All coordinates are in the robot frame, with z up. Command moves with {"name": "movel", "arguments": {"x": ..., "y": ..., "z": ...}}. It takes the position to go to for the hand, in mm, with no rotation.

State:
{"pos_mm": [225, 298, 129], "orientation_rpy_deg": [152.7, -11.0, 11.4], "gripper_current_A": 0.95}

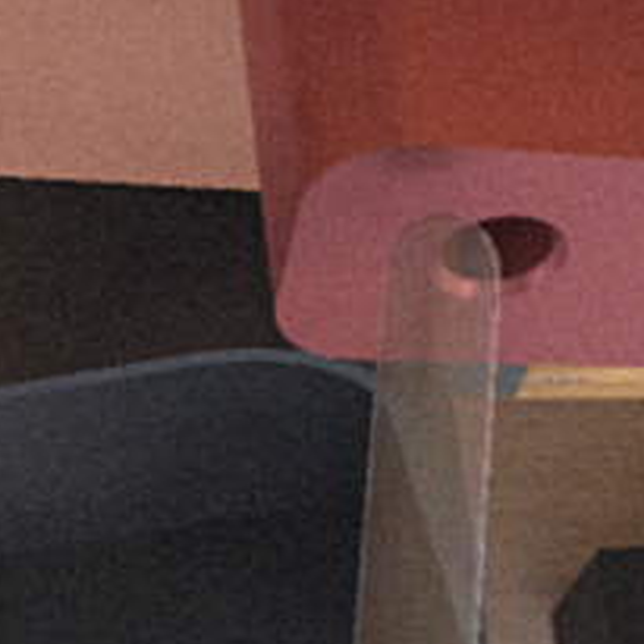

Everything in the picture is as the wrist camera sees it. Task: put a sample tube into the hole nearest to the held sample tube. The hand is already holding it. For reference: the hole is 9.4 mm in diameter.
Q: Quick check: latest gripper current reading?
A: 0.95 A
